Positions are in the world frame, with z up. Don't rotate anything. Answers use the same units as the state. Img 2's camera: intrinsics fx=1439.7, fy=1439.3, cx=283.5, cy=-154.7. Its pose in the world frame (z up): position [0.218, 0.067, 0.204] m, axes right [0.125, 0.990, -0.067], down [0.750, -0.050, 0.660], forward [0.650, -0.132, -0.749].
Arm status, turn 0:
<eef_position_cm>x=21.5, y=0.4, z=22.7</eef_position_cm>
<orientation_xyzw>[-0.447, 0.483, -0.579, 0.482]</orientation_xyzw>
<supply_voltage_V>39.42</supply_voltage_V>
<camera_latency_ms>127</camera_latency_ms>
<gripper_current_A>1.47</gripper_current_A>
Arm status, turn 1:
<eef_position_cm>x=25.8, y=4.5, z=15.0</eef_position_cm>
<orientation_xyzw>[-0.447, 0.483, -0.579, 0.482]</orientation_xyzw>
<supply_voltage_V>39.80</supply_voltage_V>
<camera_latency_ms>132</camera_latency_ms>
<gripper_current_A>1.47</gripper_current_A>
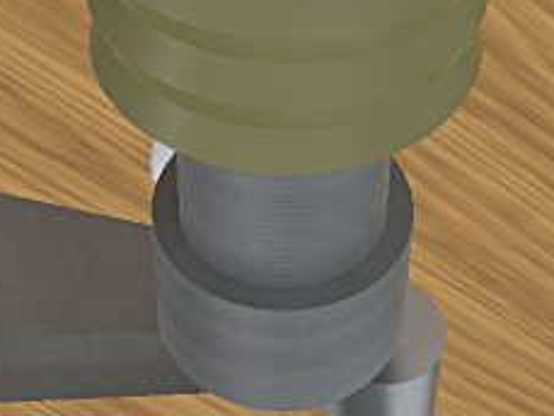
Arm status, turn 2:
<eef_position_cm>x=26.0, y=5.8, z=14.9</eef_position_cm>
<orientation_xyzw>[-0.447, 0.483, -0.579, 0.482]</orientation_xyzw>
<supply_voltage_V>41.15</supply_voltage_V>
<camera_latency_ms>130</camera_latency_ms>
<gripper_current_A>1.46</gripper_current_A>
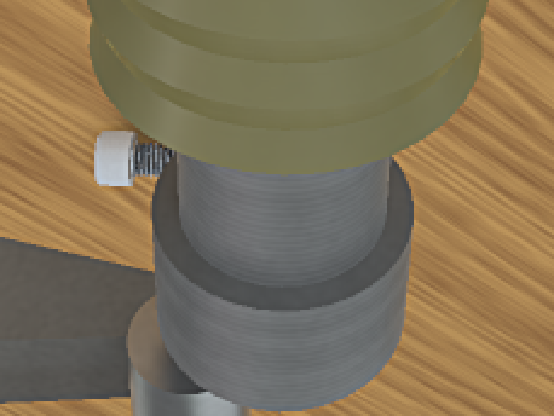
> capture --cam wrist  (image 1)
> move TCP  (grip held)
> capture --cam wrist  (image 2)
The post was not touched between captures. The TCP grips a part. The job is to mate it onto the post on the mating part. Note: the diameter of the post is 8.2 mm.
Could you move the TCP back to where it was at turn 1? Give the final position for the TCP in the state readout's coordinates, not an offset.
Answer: x=25.8, y=4.5, z=15.0

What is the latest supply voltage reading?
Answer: 41.15 V

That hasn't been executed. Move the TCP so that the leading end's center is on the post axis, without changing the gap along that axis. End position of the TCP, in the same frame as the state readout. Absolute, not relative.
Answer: x=25.9, y=5.2, z=15.0
